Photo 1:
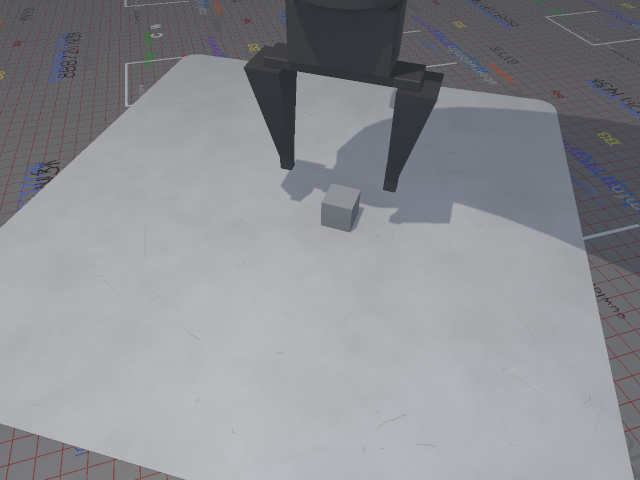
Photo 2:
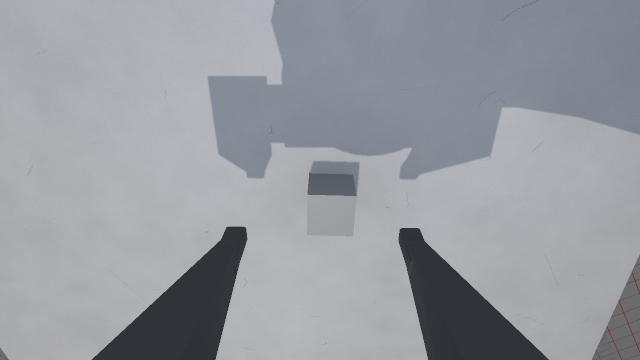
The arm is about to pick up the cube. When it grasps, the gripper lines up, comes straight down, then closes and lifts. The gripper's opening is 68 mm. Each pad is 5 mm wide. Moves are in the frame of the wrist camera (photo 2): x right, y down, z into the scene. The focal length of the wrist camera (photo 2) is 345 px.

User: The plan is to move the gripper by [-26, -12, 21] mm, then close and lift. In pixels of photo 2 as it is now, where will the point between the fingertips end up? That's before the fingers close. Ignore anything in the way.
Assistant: [272, 203]

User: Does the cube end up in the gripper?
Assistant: No
